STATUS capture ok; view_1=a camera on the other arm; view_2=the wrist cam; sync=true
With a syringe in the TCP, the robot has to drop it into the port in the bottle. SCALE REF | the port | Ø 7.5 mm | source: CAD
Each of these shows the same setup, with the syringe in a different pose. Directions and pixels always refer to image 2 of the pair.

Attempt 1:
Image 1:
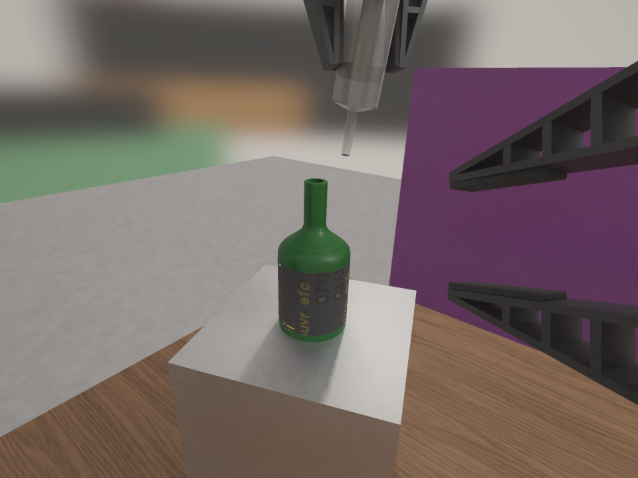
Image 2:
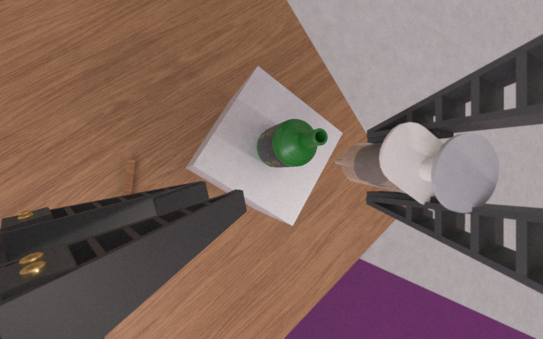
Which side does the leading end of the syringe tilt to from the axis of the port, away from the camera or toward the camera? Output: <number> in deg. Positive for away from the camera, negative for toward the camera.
7
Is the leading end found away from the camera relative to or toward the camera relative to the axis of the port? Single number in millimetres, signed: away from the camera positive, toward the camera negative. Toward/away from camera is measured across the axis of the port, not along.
2.9
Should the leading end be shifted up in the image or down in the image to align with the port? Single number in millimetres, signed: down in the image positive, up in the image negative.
-16.2
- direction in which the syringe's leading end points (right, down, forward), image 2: [-0.24, -0.08, 0.97]
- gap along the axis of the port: 10.5 mm

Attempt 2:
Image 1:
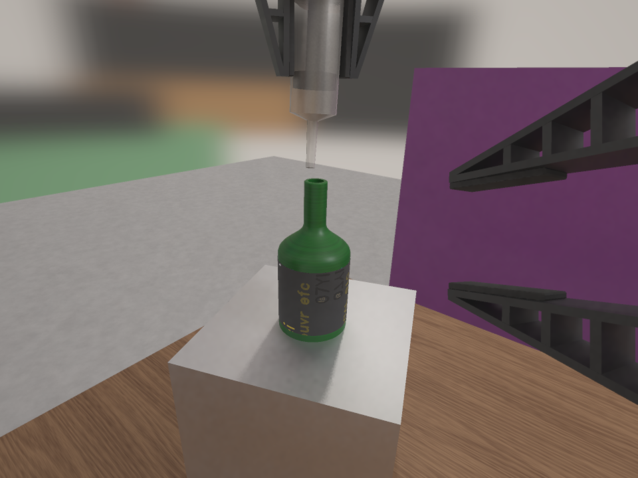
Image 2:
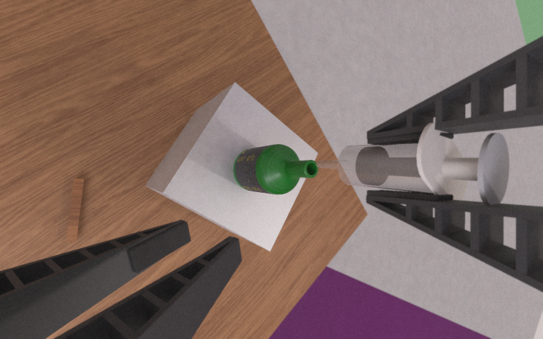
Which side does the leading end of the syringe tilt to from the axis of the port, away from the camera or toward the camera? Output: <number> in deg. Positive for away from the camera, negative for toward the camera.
-3
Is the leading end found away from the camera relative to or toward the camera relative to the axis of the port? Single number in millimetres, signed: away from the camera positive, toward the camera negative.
0.3
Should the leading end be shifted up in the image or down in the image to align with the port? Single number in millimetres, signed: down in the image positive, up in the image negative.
2.7
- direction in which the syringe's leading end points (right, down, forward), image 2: [-0.57, -0.04, 0.82]
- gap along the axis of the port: 6.1 mm

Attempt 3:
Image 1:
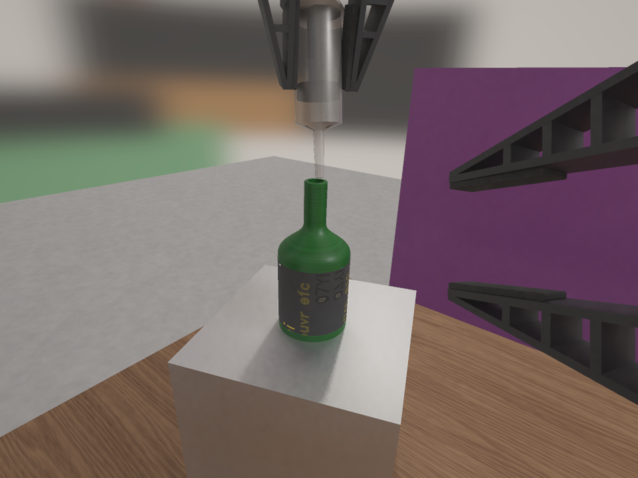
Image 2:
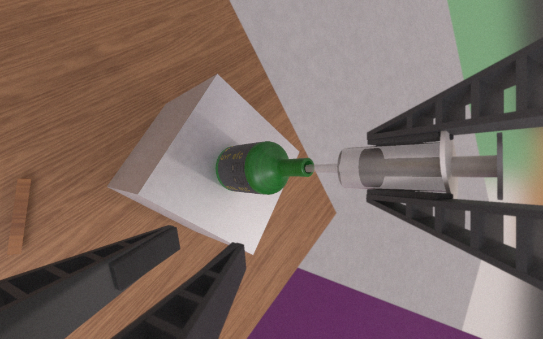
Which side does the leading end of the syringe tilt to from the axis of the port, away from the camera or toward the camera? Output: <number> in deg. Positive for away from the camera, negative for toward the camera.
-10
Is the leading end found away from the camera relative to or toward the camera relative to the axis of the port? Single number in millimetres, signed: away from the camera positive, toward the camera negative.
-3.7
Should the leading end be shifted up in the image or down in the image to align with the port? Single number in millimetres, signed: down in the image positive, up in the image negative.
-0.6
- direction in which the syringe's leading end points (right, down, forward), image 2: [-0.76, 0.01, 0.65]
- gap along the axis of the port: 2.3 mm
